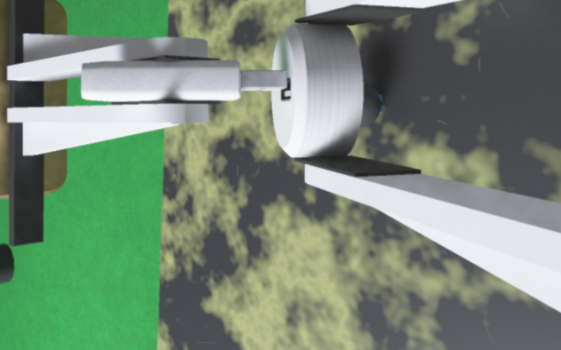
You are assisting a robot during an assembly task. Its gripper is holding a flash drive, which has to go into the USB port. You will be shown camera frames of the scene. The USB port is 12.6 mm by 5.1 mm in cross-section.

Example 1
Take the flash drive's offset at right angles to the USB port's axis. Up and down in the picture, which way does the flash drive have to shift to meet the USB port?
Down
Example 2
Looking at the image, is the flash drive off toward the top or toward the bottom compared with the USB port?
It's off toward the top of the image.
